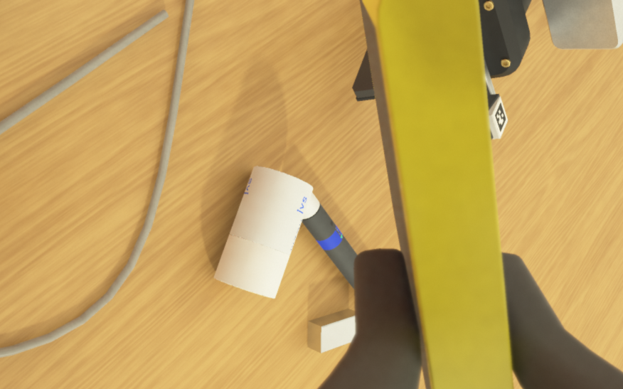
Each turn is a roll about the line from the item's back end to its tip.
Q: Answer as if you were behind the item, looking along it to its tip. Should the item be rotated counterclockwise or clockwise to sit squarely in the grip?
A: clockwise
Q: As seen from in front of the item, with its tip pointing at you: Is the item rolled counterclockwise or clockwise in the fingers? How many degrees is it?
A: 11.6° clockwise
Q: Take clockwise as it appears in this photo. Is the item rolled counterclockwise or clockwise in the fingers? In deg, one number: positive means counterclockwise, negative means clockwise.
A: 11.6
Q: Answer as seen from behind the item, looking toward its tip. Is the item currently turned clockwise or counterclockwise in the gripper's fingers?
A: counterclockwise
